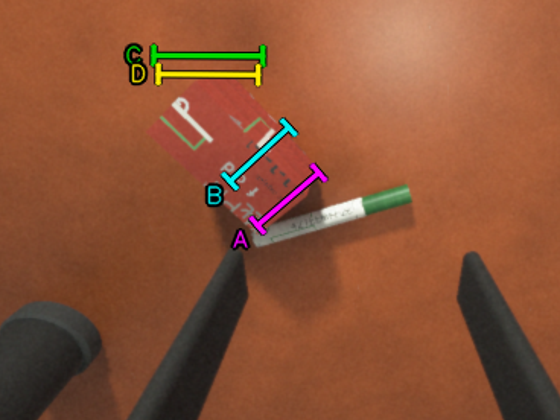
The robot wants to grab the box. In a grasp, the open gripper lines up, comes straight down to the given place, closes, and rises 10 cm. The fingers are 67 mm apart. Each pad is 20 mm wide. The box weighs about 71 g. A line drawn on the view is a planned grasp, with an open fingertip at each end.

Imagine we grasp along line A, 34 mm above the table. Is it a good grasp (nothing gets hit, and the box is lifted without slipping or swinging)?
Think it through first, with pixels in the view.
Open fingertips: (257, 225) and (318, 172)
Way in: clear.
The fingers overlap it by 28 mm from their tips.
Width at the pads: 47 mm
Once gripped, the pads press on it head-on.
Weight: about 71 g
Center of mass: (243, 151), 46 mm horizontally from the middle of where it's gripped
The pads can hold that.
Answer: Yes
